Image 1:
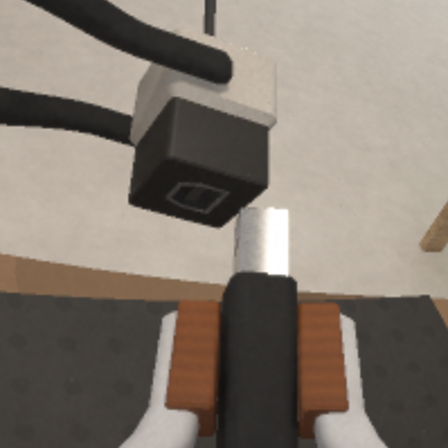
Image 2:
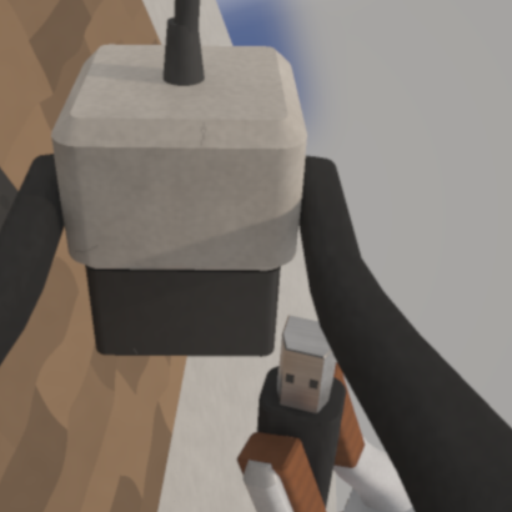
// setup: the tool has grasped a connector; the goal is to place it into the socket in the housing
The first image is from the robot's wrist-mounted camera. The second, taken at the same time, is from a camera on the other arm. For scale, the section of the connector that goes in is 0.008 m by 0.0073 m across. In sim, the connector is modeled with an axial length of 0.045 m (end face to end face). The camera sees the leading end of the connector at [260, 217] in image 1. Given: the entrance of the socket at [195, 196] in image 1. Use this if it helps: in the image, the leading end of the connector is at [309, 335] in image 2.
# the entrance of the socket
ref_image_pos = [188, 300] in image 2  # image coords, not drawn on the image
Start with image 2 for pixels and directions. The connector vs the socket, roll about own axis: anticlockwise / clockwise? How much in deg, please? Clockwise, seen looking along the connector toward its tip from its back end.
Anticlockwise, 17.2 degrees
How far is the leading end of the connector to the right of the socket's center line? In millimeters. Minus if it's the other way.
16.9
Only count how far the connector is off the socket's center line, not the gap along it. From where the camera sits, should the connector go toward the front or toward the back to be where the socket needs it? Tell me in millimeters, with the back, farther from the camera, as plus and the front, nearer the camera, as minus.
-5.8 mm
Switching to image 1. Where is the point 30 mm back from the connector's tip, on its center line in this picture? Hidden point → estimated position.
[256, 401]
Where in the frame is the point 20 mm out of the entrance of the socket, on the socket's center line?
[188, 297]
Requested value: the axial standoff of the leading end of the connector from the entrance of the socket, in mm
10.6 mm
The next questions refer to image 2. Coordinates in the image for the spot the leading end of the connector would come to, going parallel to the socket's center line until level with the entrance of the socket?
[316, 279]
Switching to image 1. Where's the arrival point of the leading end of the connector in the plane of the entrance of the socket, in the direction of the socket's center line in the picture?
[261, 162]
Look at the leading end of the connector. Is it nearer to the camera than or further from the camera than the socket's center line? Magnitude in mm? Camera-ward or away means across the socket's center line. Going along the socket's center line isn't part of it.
Nearer, 13.8 mm
